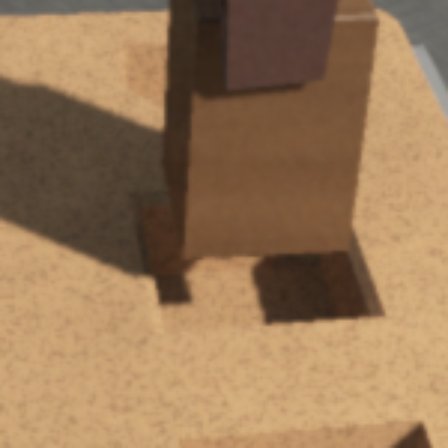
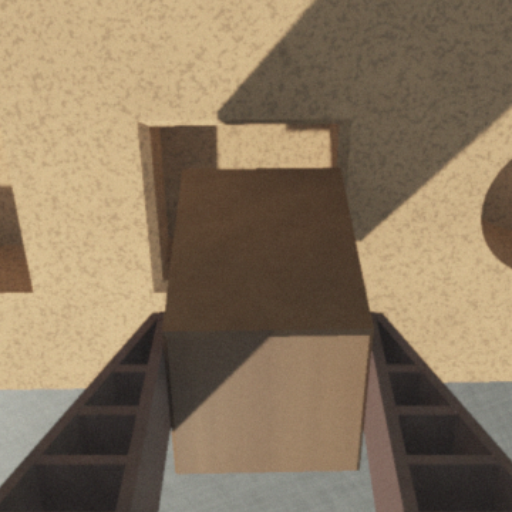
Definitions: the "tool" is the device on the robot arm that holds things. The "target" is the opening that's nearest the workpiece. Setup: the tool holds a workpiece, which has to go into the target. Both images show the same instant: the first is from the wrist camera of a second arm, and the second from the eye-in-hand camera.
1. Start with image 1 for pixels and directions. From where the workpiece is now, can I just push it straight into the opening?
No. Shift the workpiece 3.1 mm towards the camera. Then push it straight in.
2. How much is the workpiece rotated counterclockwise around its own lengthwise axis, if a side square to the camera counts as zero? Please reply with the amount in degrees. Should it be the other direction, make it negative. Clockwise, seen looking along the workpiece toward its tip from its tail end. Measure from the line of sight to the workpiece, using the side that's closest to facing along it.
13
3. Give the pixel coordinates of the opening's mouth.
(251, 252)
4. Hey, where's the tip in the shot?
(252, 208)
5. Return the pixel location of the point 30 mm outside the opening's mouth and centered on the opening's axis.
(262, 116)
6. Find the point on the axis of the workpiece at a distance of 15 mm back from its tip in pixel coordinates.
(258, 140)
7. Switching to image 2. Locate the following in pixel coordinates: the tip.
(262, 232)
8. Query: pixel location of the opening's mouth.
(245, 211)
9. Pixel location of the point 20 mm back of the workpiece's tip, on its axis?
(264, 293)
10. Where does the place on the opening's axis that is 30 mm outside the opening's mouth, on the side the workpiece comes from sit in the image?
(246, 299)
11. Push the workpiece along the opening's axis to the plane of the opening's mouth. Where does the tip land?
(261, 212)
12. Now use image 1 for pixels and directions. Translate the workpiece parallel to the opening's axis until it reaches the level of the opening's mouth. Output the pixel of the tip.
(249, 241)
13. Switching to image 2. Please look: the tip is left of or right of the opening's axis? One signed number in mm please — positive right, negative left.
3.2
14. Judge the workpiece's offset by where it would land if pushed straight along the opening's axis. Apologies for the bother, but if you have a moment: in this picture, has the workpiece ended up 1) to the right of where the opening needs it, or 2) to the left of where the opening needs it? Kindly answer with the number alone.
1
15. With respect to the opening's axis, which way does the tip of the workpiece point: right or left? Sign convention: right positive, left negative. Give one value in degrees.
0
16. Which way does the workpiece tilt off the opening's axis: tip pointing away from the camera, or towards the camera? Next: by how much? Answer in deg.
1° towards
